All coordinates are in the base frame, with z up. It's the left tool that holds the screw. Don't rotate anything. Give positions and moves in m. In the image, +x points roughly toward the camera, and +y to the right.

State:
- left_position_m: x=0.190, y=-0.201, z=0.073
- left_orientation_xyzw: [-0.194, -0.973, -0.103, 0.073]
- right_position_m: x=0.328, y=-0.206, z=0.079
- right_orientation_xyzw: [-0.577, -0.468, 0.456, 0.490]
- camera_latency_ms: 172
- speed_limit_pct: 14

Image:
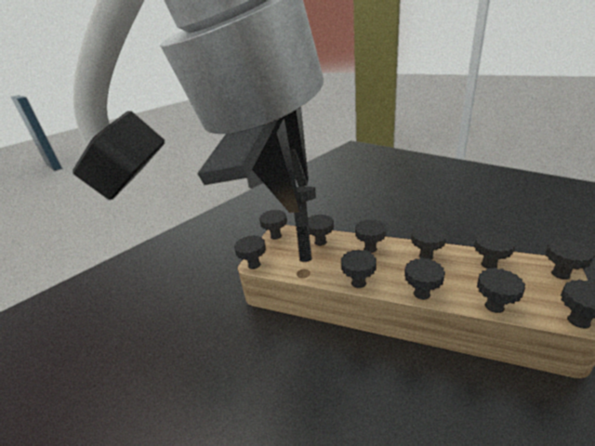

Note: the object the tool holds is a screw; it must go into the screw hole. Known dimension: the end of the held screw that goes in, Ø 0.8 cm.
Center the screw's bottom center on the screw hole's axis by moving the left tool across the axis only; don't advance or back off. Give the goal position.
x=0.190, y=-0.203, z=0.073
